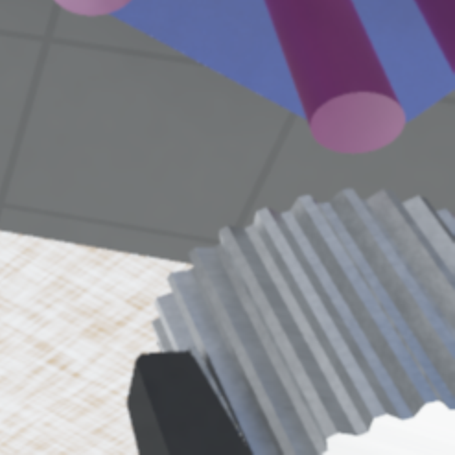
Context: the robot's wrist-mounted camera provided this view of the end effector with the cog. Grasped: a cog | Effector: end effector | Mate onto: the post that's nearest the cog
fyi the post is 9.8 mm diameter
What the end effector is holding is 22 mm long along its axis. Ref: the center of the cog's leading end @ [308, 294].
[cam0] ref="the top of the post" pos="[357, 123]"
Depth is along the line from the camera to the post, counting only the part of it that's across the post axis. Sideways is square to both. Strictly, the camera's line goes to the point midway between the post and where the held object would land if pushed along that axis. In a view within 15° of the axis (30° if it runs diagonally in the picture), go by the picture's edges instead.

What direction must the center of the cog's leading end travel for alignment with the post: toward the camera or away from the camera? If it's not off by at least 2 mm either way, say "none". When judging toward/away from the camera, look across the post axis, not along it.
toward
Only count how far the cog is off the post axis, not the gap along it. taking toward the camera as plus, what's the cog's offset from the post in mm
-3.7 mm
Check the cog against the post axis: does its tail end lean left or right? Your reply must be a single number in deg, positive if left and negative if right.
-11.3
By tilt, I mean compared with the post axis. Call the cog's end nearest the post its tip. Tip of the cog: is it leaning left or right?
Left.
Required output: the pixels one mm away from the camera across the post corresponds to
6.2
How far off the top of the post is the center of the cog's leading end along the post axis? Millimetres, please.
18.7 mm
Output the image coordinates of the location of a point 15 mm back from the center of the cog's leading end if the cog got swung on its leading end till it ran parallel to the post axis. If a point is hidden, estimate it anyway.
[348, 426]
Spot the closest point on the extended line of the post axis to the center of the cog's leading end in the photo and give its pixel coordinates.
[411, 255]
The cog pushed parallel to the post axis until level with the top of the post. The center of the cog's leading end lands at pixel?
[268, 163]
